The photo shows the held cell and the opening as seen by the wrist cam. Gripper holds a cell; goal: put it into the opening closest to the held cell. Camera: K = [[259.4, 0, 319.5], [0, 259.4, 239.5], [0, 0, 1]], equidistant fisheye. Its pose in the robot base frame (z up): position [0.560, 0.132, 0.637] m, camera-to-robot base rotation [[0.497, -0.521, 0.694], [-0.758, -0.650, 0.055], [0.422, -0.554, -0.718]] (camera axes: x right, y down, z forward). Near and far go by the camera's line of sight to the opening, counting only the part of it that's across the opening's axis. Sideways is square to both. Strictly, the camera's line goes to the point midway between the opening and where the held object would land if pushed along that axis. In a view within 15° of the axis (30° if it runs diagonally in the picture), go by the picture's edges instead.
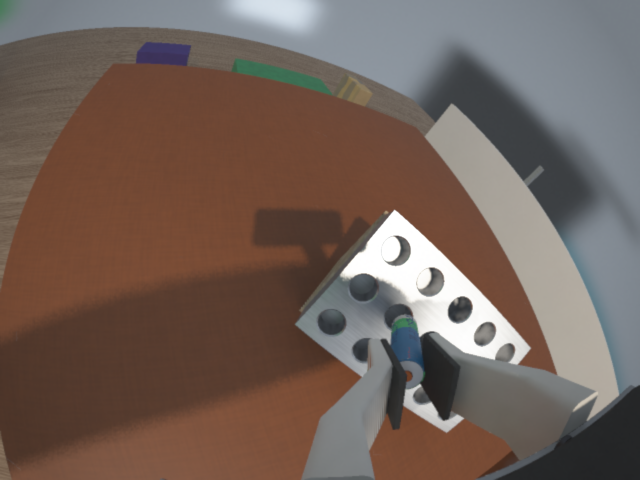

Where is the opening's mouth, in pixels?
(398, 318)
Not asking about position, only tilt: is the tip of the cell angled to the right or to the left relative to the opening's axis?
right
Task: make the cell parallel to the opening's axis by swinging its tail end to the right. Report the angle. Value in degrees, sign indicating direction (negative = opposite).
9
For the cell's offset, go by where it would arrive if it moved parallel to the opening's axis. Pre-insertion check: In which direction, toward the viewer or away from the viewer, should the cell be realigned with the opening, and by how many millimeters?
Toward the viewer, 1 mm
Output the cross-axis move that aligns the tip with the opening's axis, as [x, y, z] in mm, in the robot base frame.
[-0.2, 1.3, -0.2]
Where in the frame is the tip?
(404, 326)
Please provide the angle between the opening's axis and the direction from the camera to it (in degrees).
23
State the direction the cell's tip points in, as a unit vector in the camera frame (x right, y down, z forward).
[0.29, -0.06, 0.96]
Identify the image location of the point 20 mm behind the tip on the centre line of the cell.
(405, 342)
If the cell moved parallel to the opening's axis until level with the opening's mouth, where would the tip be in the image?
(400, 319)
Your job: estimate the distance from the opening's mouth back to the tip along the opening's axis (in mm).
12
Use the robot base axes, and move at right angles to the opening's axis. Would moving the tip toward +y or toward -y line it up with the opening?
+y
